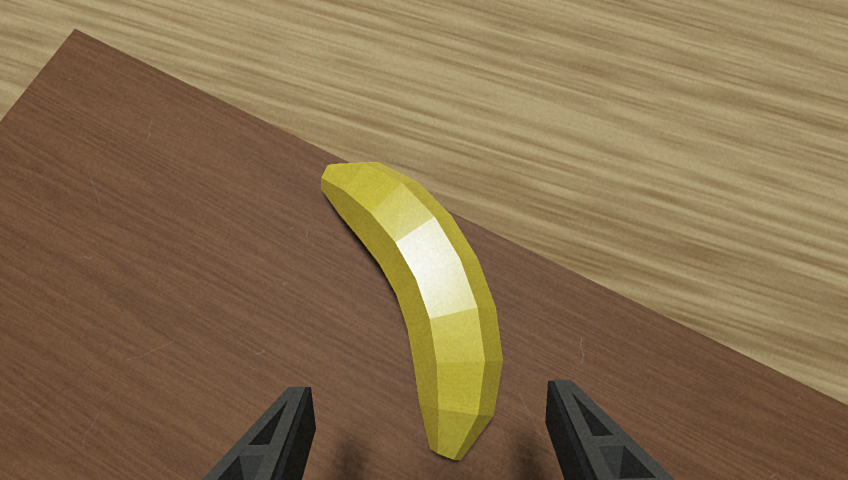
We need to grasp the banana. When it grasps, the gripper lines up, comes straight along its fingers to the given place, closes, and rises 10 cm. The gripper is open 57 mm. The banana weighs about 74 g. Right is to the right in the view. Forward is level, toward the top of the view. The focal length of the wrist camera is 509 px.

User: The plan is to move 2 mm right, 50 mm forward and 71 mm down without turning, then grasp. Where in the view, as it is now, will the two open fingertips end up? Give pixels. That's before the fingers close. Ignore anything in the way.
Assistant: (362, 268) and (503, 264)

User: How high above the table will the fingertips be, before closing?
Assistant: 9 mm

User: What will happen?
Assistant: It's held firmly, and lifts cleanly.

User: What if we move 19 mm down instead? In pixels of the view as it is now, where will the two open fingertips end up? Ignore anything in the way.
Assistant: (328, 403) and (531, 398)

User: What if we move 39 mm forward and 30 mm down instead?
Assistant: (340, 274) and (518, 269)

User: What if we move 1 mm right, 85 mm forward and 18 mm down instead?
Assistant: (343, 126) and (519, 121)
